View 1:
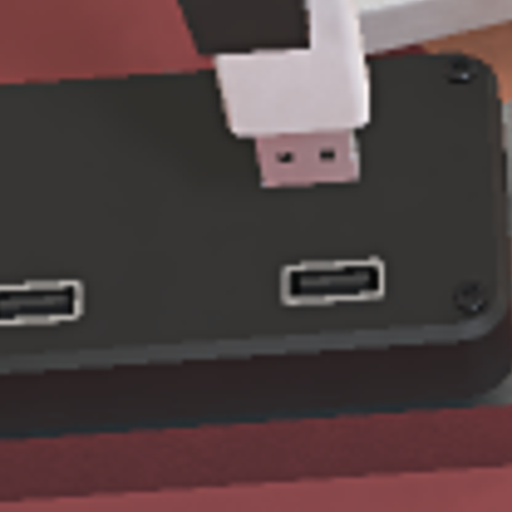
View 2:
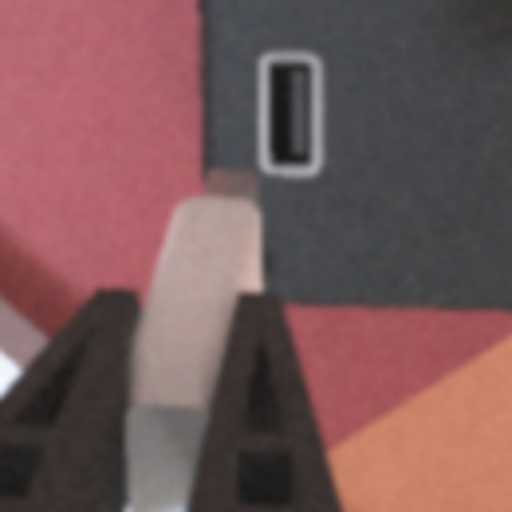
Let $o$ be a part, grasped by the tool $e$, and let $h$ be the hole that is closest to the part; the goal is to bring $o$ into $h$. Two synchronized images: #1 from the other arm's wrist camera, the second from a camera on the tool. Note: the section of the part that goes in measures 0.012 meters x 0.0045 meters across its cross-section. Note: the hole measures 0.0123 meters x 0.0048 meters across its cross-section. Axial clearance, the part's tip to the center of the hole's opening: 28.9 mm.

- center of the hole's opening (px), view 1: [333, 281]
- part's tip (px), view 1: [311, 170]
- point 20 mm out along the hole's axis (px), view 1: [316, 193]
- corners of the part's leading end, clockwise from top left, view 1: [264, 160], [358, 153], [358, 181], [264, 188]
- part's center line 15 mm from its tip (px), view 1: [296, 95]
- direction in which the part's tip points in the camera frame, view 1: [0.04, 0.62, 0.79]
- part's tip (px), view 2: [233, 228]
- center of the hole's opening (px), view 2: [290, 114]
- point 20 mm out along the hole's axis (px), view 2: [275, 187]
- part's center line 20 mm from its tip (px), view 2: [209, 328]
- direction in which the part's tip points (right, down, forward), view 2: [0.02, -0.40, 0.92]
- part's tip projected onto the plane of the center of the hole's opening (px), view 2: [261, 117]
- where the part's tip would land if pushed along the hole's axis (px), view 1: [336, 300]
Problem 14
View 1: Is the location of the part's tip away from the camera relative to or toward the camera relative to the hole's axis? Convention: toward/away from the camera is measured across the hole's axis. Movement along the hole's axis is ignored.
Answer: toward
